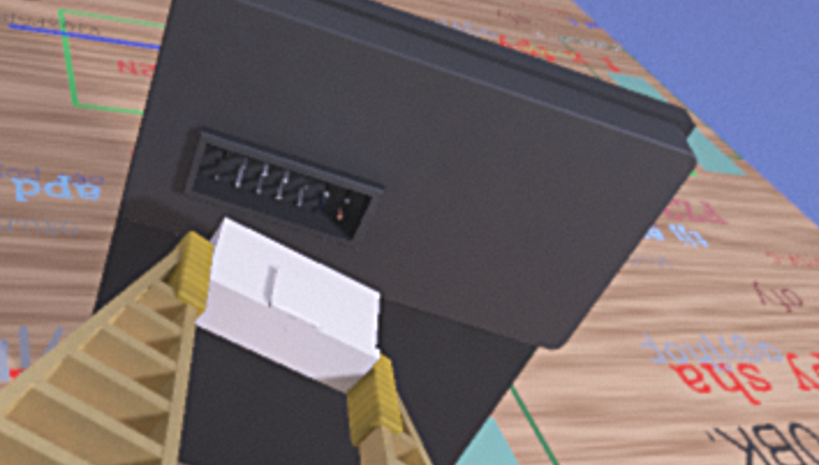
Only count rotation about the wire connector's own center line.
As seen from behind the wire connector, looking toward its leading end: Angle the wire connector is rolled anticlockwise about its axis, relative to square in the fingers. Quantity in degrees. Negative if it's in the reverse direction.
+10

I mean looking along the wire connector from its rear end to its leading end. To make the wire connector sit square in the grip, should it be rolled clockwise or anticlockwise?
Clockwise
